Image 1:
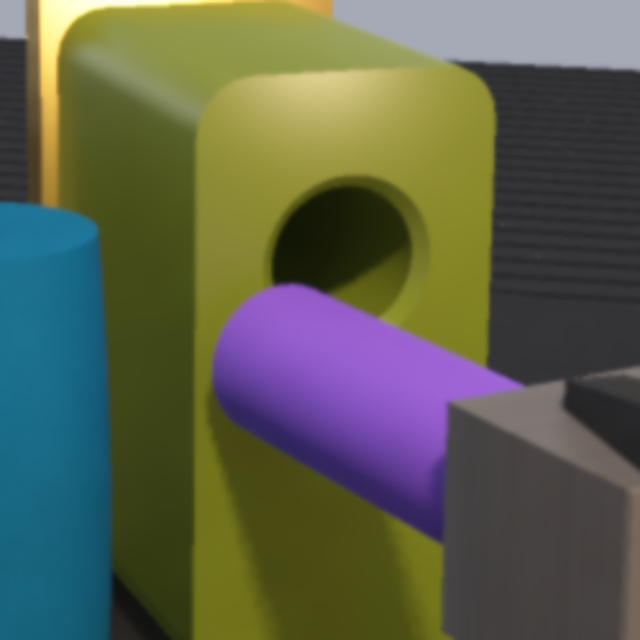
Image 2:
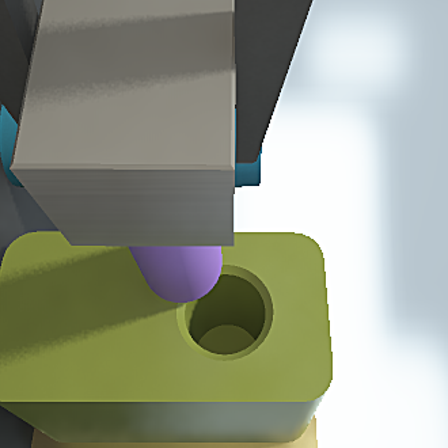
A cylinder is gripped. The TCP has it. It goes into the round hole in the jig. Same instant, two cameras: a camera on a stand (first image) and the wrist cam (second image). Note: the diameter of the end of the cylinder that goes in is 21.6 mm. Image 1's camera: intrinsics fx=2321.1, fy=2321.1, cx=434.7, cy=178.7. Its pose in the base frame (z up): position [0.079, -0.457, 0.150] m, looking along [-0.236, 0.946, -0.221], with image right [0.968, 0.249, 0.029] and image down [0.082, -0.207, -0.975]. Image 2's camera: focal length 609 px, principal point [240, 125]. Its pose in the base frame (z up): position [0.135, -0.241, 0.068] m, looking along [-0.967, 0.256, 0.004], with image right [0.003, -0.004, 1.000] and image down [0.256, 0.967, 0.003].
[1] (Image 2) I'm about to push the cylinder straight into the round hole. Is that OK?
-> Not yet. Tilt the cylinder's rear end 7.6 degrees farther from the camera, pivoting on its leading end. Shift the cylinder 10 mm right and 14 mm closer to the camera. Then push it straight in.
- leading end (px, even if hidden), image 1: [274, 356]
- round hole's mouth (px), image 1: [348, 263]
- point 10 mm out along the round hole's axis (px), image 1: [376, 281]
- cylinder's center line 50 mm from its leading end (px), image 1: [474, 461]
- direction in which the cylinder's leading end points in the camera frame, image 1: [-0.55, -0.19, 0.82]
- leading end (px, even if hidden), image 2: [182, 264]
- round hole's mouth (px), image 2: [225, 310]
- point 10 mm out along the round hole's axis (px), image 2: [224, 297]
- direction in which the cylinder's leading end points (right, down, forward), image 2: [-0.01, 0.46, 0.89]
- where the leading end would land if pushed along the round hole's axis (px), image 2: [183, 267]
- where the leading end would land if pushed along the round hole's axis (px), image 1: [267, 351]
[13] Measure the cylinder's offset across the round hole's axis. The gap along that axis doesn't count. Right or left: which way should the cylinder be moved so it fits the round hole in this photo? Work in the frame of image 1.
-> right
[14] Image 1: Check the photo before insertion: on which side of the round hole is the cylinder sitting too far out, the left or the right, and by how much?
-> The left, 12 mm
